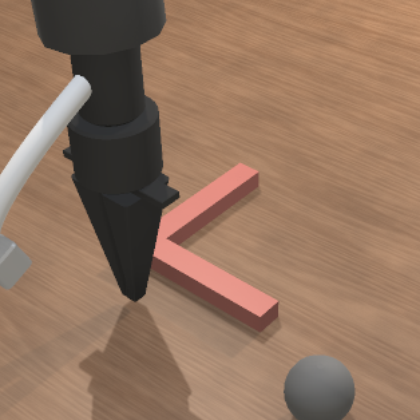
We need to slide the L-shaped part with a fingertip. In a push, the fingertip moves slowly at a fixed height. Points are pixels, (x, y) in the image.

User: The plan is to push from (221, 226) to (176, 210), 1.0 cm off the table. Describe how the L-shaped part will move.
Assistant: It slides, and turns counterclockwise by about 10° (seen from above).
